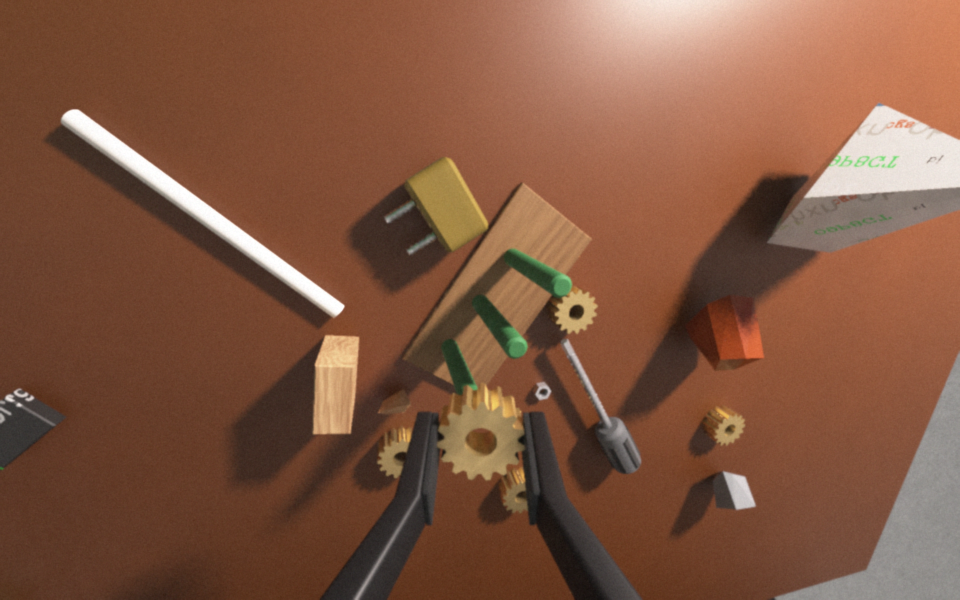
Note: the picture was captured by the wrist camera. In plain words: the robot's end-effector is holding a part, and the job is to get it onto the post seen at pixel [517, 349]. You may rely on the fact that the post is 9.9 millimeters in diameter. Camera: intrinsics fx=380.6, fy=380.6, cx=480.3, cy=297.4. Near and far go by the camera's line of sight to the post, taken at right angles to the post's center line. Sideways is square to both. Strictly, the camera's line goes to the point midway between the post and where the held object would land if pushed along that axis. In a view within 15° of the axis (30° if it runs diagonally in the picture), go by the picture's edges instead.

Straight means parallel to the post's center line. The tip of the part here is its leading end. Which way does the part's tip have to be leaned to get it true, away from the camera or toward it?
Toward
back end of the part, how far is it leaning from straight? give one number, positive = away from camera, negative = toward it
-10°
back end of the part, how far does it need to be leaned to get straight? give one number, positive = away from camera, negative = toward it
+10°
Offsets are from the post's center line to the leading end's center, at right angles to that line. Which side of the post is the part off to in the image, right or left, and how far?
Left, 25.2 mm
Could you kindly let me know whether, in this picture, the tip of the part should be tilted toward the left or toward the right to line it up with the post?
The tip should be tilted toward the left.
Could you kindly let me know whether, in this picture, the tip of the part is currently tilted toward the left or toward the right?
The tip is tilted toward the right.
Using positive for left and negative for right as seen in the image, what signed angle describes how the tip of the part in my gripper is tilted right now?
-10°
